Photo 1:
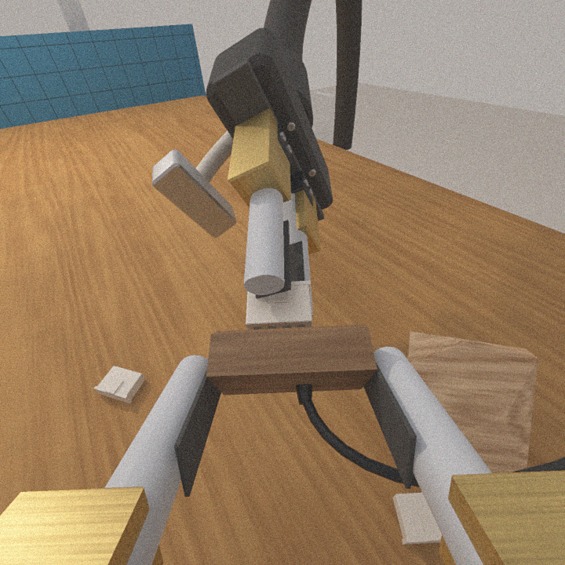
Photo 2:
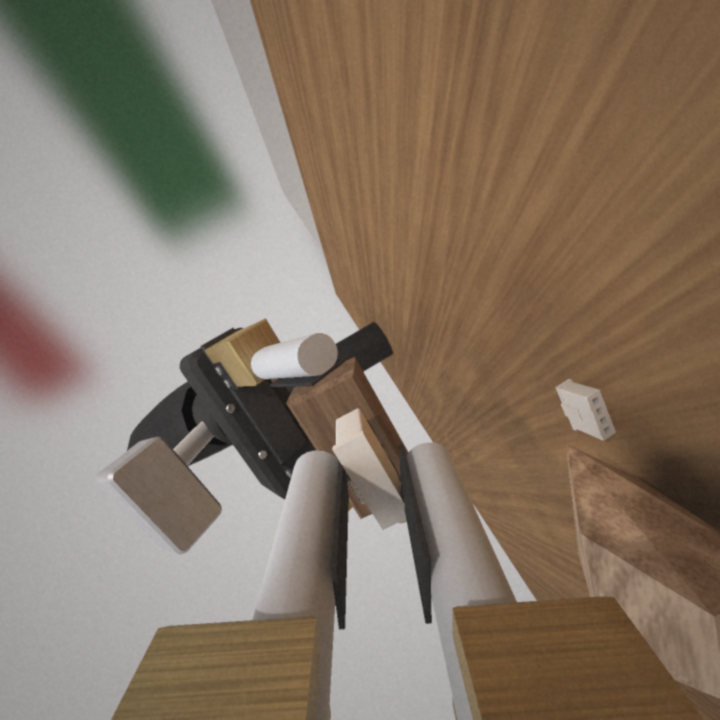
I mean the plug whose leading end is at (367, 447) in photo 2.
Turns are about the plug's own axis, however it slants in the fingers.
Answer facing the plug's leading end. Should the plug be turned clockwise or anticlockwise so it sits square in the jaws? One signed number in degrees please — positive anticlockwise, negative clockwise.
24
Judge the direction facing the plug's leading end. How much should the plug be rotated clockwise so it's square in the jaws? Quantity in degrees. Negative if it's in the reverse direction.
-24
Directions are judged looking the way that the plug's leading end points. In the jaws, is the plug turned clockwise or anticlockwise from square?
anticlockwise
